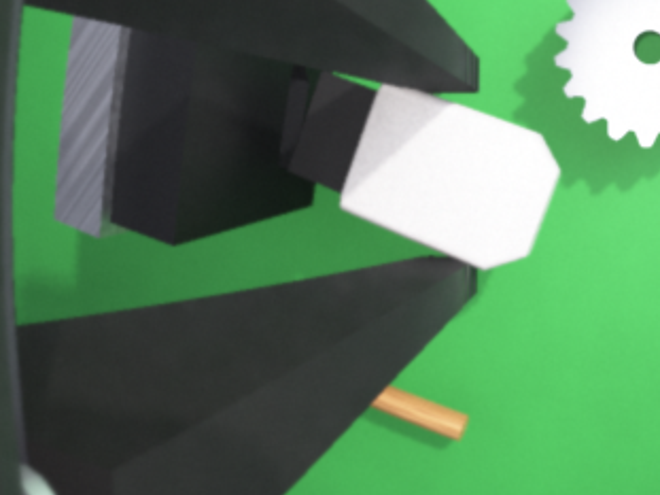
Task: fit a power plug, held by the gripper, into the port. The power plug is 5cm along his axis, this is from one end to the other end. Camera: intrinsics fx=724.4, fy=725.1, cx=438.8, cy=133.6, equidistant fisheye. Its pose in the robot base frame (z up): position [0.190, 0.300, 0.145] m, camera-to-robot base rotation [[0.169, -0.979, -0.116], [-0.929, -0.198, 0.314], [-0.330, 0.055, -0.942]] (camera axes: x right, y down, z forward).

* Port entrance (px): x=294, y=117
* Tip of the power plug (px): x=311, y=121
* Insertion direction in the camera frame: [-0.93, -0.20, 0.31]
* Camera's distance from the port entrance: 14.9 cm

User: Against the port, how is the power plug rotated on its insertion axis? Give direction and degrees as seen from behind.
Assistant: Clockwise 6°

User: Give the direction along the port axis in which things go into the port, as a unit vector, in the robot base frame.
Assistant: [0.00, 1.00, 0.00]

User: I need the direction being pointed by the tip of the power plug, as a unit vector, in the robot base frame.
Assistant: [0.15, 0.99, 0.01]
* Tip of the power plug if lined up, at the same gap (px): x=311, y=121
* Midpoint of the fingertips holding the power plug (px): x=453, y=175
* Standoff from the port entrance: 4 mm

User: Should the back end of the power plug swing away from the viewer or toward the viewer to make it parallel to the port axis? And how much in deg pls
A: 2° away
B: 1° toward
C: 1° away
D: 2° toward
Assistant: D

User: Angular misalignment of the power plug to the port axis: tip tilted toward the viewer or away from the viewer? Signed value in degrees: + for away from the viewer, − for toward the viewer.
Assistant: -2
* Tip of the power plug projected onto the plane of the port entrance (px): x=294, y=117

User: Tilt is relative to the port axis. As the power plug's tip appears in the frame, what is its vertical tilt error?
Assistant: Tip tilted up

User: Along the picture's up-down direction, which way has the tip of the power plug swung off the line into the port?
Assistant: Upward

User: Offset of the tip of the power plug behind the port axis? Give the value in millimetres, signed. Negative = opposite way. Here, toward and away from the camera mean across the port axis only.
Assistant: 0
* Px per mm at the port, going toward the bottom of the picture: 4.9
